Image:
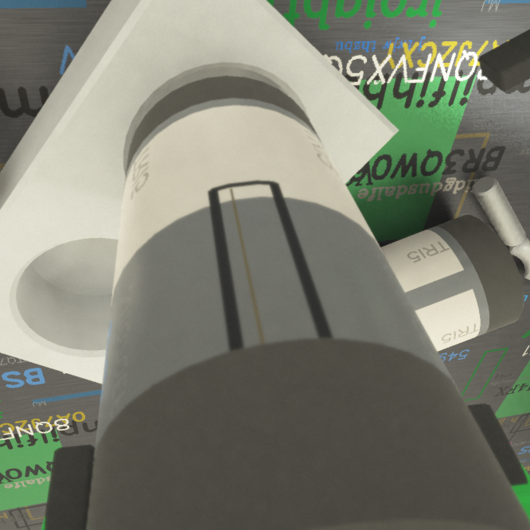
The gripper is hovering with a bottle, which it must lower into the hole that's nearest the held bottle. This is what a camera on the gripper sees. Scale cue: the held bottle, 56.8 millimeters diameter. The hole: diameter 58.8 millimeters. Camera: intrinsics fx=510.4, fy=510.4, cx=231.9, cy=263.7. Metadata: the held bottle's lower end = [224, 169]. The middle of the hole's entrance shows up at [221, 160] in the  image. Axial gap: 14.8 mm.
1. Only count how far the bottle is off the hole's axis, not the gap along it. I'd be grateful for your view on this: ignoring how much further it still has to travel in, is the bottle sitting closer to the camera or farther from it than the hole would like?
closer
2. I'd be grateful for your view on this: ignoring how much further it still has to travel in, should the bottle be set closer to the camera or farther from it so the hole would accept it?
farther
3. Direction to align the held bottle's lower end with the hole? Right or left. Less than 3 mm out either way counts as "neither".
neither
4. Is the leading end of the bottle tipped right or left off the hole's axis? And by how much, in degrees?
Right, 5°
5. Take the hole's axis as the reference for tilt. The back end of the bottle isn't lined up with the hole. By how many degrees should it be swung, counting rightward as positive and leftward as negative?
+5°
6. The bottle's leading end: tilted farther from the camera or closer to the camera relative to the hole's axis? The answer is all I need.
Farther
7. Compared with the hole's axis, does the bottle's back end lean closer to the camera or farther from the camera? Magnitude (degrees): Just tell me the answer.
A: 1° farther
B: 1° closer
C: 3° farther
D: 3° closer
D
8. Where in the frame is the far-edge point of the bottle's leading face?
[250, 235]
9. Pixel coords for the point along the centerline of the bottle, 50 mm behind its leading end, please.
[245, 277]
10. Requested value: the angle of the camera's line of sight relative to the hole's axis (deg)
31°
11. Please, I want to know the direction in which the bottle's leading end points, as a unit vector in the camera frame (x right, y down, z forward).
[-0.11, -0.63, 0.77]
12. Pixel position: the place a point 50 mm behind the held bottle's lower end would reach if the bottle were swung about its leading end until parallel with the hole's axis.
[269, 279]
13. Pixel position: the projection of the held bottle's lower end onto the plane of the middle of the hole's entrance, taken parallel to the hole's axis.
[215, 146]
